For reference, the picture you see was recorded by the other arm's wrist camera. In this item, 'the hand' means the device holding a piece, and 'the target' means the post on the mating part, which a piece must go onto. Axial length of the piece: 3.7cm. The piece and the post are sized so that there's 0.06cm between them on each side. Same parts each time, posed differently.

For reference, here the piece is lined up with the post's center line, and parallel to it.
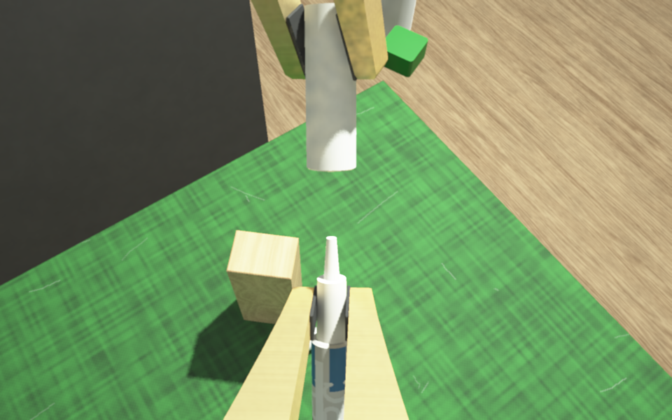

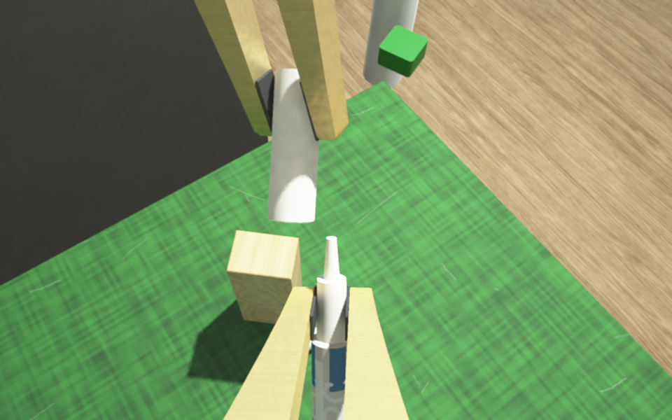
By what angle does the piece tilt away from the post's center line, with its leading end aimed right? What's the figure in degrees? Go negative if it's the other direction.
-4
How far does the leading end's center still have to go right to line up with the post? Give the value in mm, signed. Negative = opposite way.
10
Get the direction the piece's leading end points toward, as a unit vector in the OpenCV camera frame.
[-0.06, 0.99, 0.10]

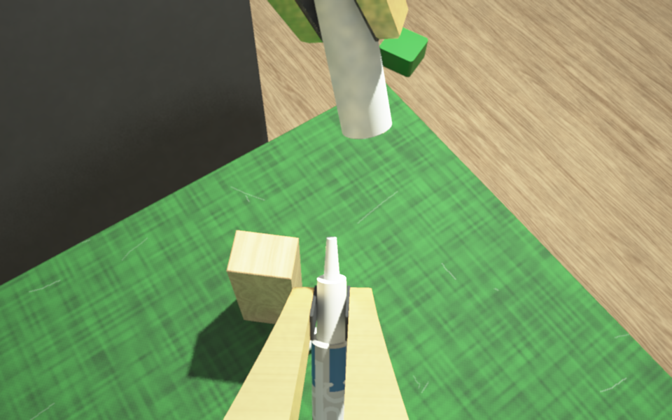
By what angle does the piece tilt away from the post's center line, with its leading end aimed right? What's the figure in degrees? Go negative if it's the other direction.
11
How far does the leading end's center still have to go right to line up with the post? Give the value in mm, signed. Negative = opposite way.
-8
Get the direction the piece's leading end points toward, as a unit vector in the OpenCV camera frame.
[0.20, 0.84, 0.51]

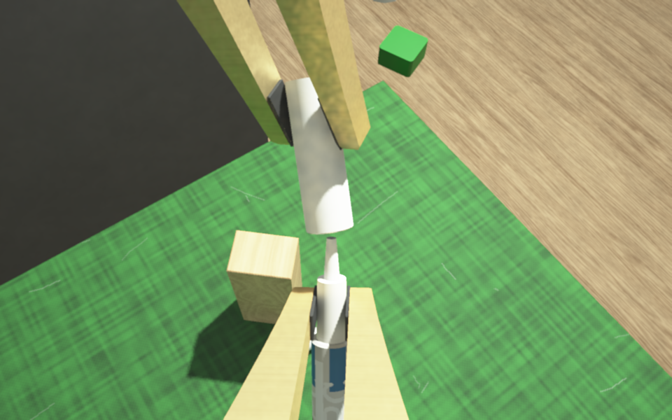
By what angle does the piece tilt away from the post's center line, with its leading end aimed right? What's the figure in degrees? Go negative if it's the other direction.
8
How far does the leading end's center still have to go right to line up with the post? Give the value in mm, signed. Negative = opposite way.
0
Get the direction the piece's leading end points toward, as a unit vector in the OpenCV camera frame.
[0.13, 0.98, 0.15]

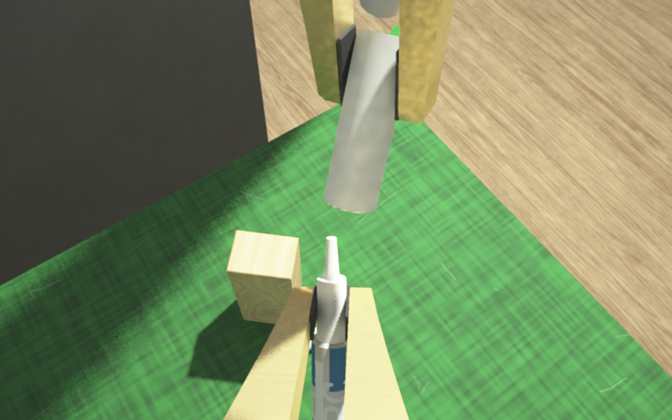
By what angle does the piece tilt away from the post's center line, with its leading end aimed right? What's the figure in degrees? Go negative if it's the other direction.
-11
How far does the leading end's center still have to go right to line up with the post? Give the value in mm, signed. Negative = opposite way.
-4
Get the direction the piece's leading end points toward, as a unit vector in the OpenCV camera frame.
[-0.20, 0.94, 0.29]
